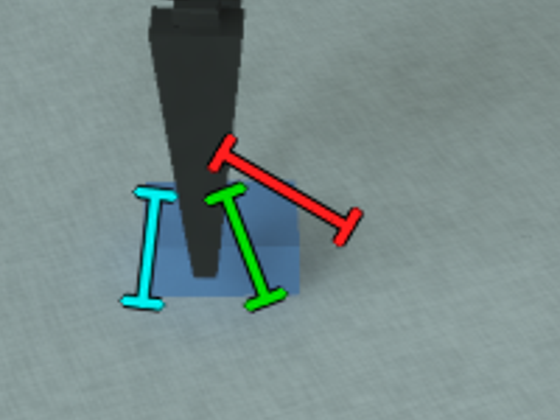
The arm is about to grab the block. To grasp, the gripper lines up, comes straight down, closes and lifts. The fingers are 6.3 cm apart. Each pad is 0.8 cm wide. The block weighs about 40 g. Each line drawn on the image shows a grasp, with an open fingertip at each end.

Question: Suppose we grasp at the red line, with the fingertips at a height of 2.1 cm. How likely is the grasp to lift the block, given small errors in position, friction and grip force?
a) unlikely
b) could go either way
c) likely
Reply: a
